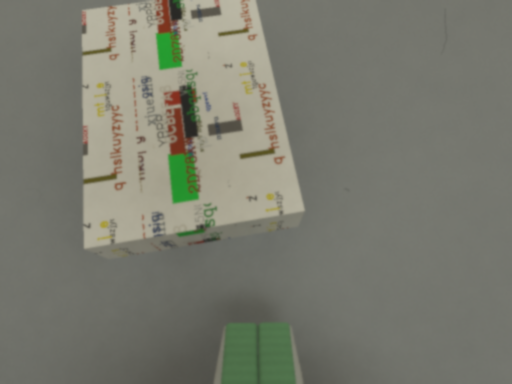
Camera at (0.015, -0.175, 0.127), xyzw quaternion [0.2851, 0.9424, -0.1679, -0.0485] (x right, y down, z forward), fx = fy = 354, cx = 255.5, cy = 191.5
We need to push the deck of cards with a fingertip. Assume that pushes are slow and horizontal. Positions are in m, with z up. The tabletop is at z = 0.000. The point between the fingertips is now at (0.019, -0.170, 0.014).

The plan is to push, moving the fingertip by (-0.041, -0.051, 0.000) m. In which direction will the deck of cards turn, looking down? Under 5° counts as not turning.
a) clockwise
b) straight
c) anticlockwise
c

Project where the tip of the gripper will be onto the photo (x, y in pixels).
(275, 147)

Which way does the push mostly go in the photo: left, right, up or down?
up

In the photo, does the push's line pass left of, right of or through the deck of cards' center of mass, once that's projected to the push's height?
Right of it

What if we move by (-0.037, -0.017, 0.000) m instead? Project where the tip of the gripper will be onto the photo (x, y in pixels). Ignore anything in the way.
(323, 232)
